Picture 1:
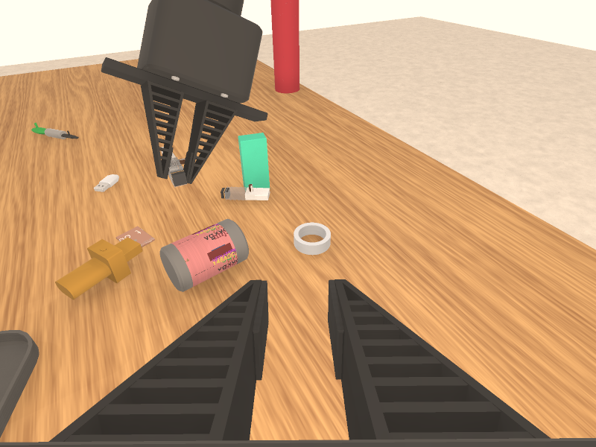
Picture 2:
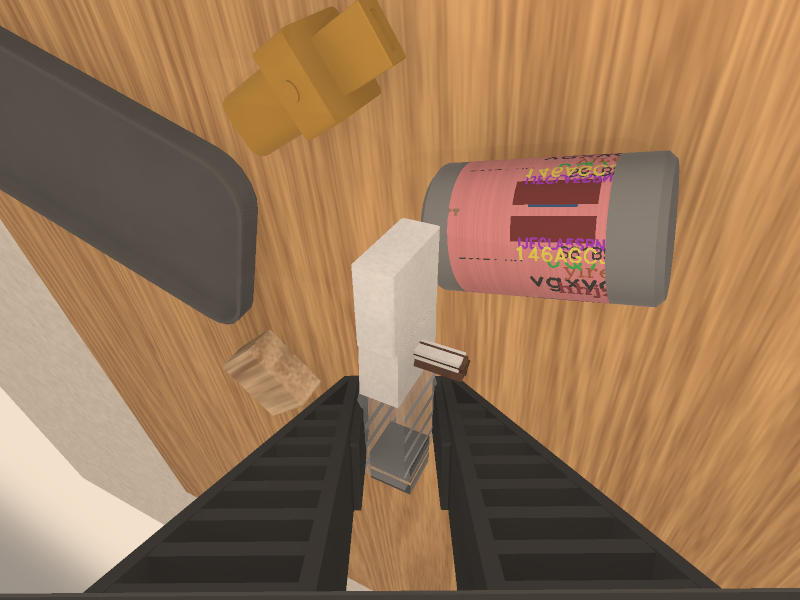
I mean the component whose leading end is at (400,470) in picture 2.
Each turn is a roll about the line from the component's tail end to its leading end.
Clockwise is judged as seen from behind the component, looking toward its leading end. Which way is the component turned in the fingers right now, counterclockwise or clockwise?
Clockwise

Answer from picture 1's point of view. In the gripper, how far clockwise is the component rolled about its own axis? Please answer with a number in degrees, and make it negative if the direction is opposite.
-27

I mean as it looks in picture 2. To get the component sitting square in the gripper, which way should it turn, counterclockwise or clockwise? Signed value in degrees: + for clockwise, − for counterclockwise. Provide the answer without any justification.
-27
